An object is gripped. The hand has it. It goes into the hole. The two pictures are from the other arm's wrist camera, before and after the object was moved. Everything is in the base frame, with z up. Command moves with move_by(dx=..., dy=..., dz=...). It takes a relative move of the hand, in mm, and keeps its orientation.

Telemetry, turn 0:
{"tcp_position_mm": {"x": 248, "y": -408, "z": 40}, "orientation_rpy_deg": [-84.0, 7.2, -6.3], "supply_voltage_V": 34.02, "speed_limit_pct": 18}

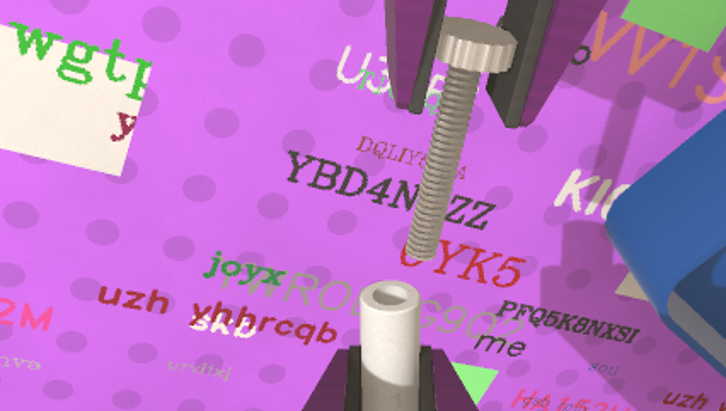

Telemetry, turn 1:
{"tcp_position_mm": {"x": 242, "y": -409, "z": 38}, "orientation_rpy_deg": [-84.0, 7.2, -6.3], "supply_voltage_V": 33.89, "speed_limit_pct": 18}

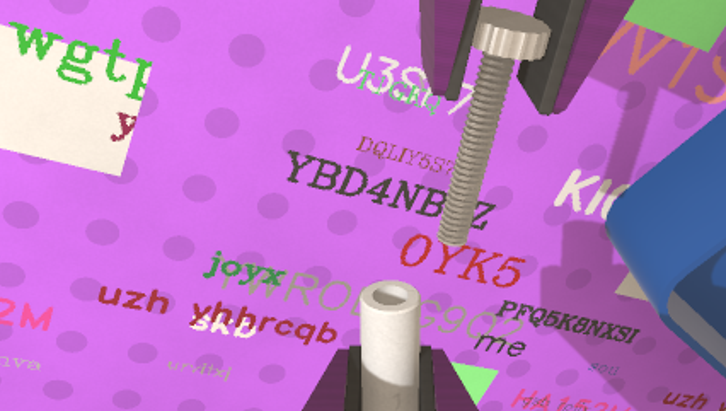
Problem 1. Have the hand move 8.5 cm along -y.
move_by(dx=0, dy=-85, dz=0)

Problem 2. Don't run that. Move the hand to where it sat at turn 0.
move_by(dx=6, dy=1, dz=2)
